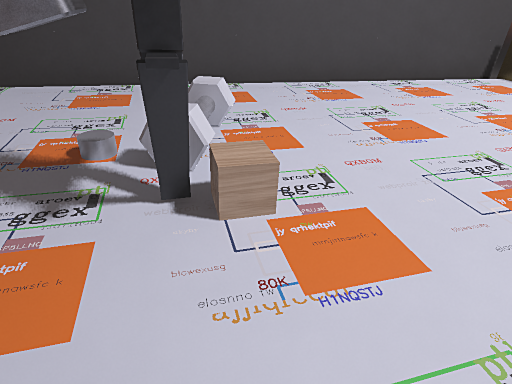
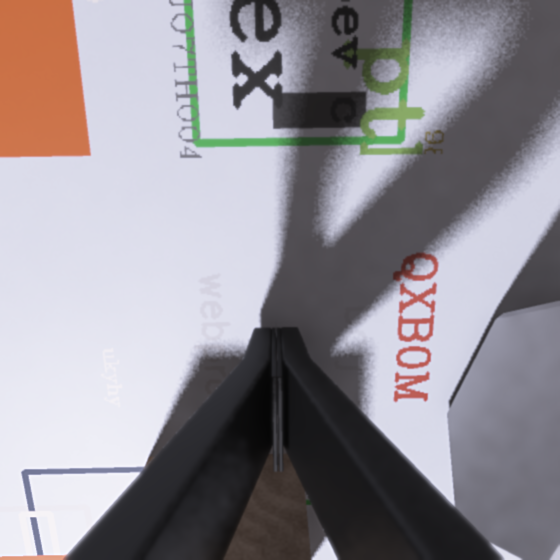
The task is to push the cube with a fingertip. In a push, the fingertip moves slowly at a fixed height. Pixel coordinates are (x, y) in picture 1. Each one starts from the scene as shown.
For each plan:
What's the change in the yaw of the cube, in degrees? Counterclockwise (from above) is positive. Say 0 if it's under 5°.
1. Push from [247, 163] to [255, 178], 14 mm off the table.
-9
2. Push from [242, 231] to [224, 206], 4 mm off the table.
-15
